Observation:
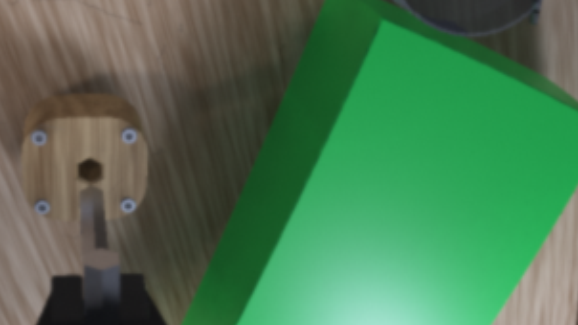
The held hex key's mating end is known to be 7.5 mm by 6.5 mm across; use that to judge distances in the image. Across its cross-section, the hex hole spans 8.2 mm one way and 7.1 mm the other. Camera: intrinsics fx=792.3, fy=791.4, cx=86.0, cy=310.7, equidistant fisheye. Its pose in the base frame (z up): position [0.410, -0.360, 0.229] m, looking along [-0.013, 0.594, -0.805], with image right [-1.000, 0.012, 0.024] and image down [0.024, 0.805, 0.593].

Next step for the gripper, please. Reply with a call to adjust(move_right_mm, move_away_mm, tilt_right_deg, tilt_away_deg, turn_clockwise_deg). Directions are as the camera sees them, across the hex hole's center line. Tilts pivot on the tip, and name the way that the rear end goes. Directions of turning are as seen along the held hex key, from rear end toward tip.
adjust(0.0, 0.0, 0, 0, 0)
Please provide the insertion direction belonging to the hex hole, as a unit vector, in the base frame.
[0.00, 0.00, -1.00]
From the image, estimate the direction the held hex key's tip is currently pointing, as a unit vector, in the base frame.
[0.00, 0.00, -1.00]
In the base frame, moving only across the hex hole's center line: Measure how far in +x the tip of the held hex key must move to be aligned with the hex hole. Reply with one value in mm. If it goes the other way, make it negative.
0.0
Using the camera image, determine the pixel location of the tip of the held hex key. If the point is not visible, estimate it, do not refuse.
[91, 196]
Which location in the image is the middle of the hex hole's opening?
[89, 171]
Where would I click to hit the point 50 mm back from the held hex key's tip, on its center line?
[97, 301]
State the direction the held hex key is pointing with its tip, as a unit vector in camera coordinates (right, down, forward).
[-0.02, -0.59, 0.80]
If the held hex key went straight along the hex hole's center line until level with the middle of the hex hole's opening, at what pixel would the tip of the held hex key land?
[89, 171]
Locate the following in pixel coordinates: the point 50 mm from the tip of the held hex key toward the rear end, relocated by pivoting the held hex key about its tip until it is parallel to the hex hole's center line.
[97, 301]
